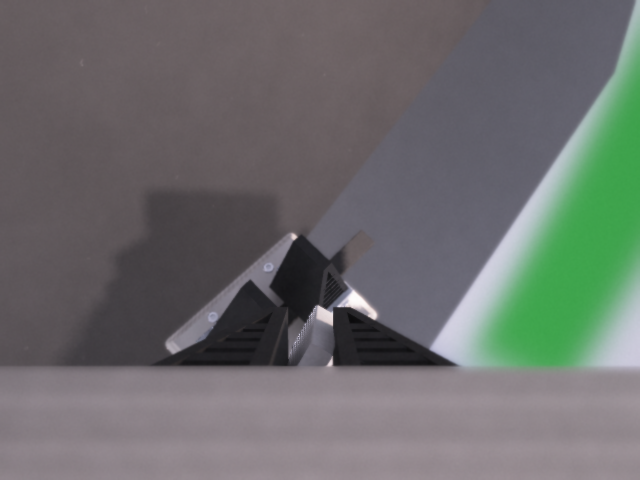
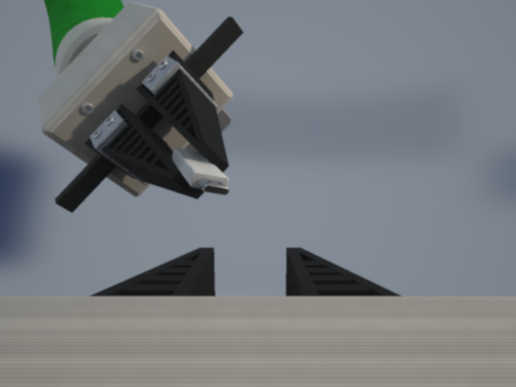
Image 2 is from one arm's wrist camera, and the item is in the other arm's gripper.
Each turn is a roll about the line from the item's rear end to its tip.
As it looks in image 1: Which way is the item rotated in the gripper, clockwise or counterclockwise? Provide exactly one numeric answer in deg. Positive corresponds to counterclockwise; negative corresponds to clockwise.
-30

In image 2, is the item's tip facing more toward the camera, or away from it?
Toward

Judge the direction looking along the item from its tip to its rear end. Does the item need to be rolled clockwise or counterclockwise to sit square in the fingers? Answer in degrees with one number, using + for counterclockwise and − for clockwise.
-30

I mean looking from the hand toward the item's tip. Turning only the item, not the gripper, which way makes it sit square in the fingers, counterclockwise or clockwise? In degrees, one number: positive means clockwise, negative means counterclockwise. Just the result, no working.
-30
